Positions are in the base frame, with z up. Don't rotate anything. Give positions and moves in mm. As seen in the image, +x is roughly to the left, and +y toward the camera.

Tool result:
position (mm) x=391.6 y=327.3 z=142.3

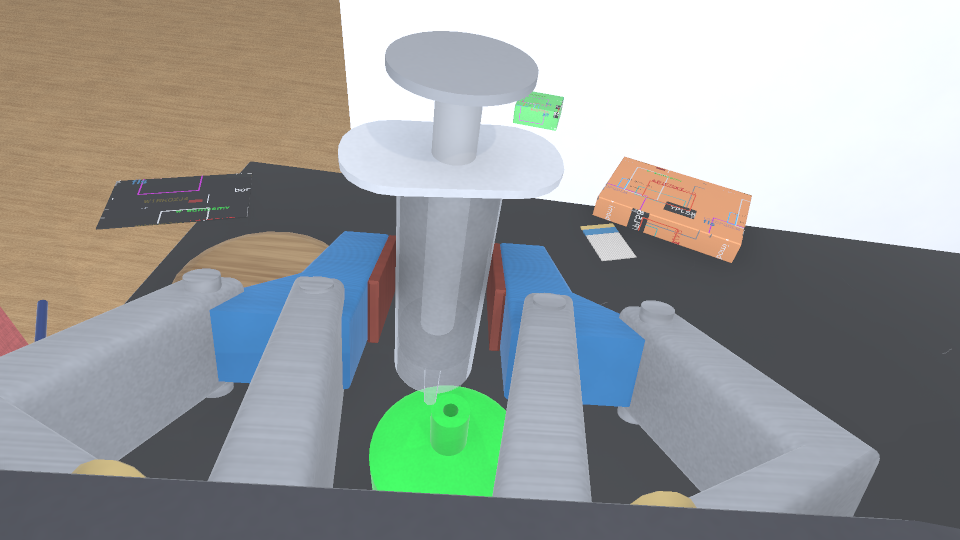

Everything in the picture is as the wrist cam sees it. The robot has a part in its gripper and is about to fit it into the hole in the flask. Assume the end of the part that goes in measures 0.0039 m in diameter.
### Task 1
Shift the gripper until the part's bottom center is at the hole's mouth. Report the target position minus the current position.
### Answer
x=-6.2 y=-3.3 z=-10.6

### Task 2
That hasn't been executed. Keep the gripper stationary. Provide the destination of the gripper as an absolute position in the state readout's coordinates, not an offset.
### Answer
x=391.6 y=327.3 z=142.3
